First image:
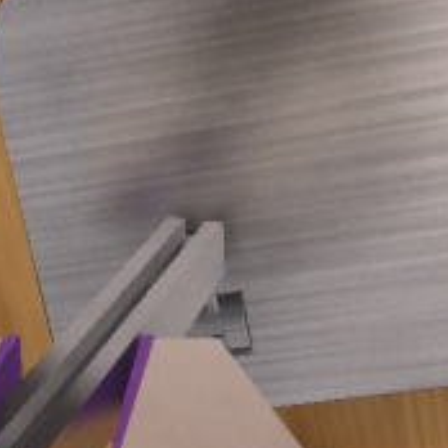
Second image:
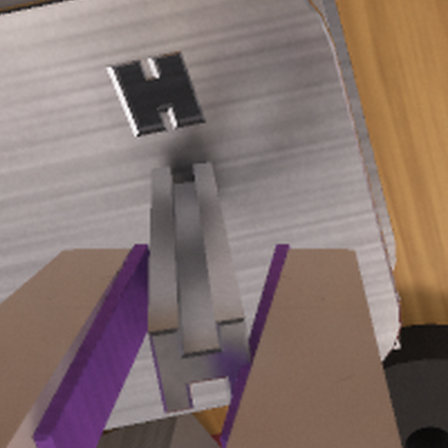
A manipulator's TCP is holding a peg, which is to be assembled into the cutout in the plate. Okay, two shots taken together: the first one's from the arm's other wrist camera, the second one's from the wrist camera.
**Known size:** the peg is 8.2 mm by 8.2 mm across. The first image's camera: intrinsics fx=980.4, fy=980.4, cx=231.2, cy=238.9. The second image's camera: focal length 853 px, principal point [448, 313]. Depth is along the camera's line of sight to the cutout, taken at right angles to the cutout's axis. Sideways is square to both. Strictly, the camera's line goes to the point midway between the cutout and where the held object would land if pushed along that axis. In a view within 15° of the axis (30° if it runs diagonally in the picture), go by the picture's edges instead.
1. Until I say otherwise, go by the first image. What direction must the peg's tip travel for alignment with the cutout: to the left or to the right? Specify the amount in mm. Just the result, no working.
Right, 6 mm
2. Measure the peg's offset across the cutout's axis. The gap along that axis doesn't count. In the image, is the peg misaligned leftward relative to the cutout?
Yes
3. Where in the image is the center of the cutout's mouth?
[214, 326]
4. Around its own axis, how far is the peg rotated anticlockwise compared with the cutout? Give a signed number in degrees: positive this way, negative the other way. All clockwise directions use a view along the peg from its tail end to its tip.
-10
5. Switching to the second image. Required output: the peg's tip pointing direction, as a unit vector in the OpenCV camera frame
[-0.30, -0.40, 0.87]
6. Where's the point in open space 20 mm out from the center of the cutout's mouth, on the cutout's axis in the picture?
[126, 152]
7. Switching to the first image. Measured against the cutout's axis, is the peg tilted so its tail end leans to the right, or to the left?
Left
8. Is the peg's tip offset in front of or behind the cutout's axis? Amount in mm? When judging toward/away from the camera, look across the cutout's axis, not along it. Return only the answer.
In front, 12 mm
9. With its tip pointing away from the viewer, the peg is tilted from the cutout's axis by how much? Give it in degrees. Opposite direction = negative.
-12
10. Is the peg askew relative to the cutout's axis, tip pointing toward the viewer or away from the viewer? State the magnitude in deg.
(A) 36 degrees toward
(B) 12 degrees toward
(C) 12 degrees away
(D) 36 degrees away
B
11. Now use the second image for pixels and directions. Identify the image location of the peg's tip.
[186, 192]
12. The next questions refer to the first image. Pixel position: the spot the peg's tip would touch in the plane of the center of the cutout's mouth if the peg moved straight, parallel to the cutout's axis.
[200, 239]
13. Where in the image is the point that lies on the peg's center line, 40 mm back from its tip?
[77, 397]
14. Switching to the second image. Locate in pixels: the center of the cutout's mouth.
[157, 95]
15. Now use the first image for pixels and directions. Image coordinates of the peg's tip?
[197, 245]
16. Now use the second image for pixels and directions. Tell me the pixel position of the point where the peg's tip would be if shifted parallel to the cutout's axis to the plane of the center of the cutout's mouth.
[189, 184]
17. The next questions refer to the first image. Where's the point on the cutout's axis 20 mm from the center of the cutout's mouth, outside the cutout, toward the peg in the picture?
[197, 383]
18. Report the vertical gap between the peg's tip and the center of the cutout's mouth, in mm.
3 mm
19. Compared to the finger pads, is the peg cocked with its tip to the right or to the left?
Right
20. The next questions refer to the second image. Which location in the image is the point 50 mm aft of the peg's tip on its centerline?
[201, 342]
